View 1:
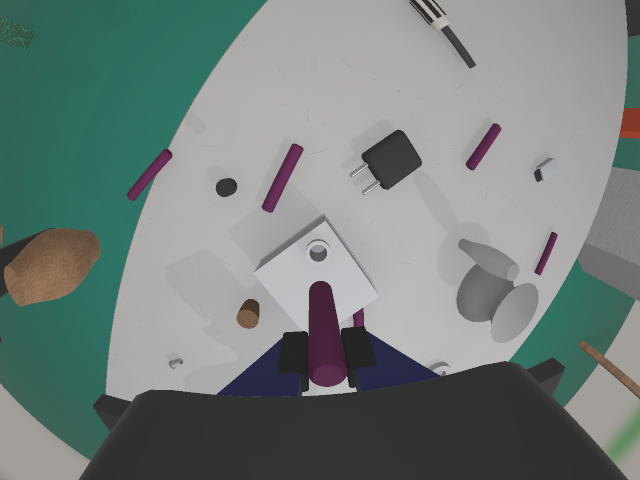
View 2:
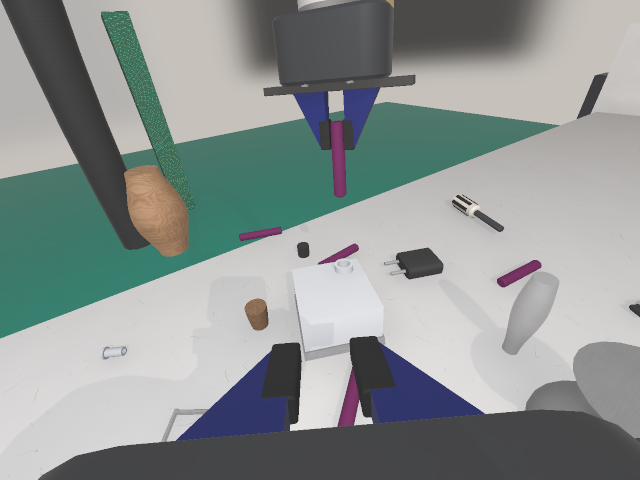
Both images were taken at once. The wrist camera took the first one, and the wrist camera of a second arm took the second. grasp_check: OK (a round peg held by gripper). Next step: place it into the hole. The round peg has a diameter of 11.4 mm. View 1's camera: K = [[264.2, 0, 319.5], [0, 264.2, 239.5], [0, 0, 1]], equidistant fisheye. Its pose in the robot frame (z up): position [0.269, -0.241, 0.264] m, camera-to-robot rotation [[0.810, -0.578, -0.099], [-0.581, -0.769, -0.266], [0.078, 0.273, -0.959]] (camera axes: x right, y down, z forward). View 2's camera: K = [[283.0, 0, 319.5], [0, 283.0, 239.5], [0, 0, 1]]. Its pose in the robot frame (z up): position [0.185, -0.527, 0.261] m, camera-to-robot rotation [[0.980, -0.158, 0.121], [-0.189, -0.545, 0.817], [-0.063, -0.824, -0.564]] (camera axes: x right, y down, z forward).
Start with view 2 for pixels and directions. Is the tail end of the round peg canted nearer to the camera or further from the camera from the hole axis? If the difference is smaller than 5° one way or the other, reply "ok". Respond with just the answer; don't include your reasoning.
ok

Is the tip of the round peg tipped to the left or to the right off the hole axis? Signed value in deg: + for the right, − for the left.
0
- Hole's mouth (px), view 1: (318, 253)
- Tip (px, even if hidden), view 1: (320, 290)
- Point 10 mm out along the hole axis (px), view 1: (318, 256)
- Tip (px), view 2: (340, 195)
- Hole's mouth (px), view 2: (343, 263)
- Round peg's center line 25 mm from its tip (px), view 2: (339, 168)
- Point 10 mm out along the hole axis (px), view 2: (343, 255)
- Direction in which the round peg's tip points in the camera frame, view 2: [0.08, 0.87, 0.49]
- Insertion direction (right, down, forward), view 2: [0.08, 0.87, 0.49]
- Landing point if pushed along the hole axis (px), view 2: (343, 263)
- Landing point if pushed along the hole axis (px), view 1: (317, 252)
